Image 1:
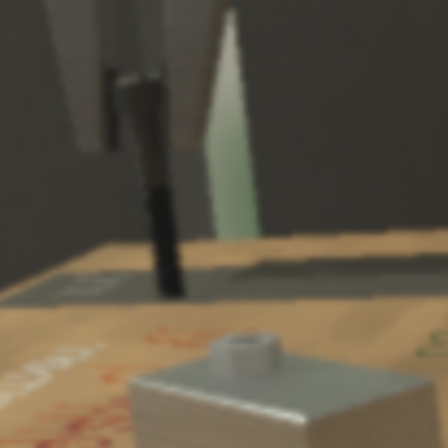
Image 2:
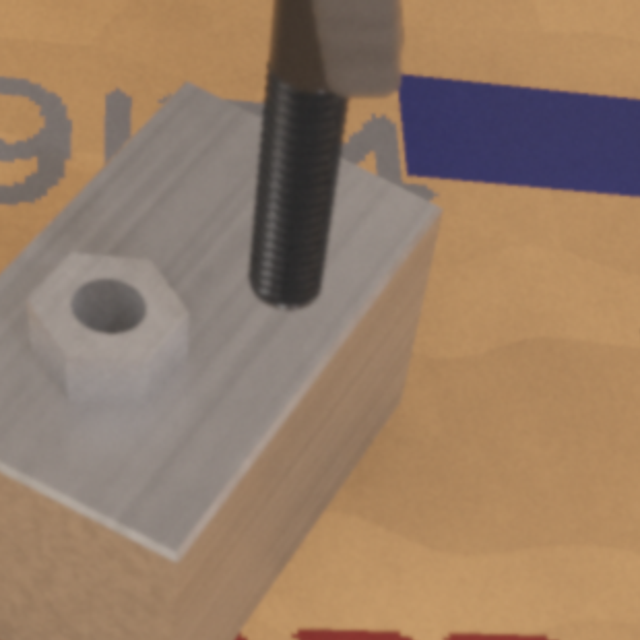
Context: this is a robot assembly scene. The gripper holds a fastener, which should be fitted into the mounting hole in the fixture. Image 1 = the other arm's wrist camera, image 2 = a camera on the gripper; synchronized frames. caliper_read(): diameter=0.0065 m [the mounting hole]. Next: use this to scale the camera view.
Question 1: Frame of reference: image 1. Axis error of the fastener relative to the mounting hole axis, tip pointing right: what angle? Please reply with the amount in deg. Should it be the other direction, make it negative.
1
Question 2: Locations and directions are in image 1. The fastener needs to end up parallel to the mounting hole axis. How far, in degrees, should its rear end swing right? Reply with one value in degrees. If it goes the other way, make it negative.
1
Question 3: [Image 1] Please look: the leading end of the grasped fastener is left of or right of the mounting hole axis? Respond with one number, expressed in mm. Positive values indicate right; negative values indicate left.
-12.3
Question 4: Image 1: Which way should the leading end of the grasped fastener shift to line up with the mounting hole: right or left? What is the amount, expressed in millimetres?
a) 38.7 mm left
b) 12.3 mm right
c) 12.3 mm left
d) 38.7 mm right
b
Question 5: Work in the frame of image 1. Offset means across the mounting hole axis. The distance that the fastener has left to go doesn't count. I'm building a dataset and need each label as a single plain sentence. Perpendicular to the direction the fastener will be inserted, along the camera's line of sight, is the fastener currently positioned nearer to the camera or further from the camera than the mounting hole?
It is positioned nearer to the camera.
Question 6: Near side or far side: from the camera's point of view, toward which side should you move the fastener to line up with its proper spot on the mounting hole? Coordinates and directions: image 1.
Far side
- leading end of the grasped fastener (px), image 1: x=172, y=298
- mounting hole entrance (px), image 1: x=244, y=340
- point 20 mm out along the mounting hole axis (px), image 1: x=231, y=234
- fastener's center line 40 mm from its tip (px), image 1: x=142, y=80
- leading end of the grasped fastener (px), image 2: x=284, y=284
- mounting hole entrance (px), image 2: x=108, y=306
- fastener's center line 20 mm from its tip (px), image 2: x=309, y=72
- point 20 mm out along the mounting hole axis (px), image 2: x=104, y=112
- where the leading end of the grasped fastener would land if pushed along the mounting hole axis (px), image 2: x=274, y=381
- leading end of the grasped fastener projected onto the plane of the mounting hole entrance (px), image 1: x=179, y=359
